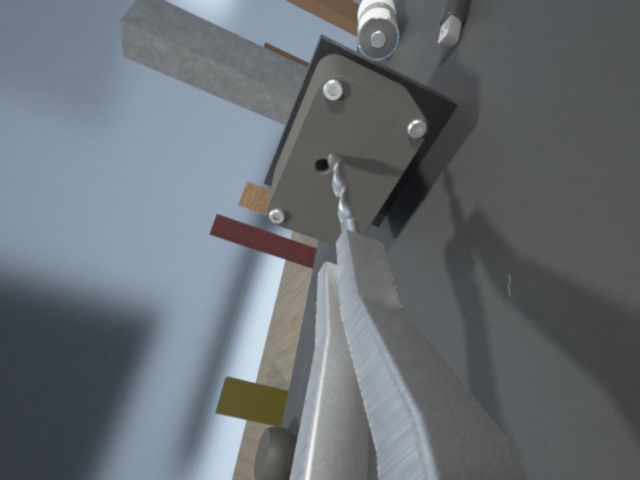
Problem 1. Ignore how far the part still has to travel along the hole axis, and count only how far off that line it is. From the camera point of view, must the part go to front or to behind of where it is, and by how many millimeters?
To behind, 4 mm
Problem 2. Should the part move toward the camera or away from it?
away
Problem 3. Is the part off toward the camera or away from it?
toward
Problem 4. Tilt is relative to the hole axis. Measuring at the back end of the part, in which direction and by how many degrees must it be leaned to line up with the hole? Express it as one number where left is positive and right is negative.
+6°
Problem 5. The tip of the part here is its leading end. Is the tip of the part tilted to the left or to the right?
The tip is tilted to the left.
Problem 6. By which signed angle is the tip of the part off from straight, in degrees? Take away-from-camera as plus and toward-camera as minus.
-13°
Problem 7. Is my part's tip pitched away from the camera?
No.
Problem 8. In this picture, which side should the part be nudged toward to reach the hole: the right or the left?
It should be nudged toward the left.
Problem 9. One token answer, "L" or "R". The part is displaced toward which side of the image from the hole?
R
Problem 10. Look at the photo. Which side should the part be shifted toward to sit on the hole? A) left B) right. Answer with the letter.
A
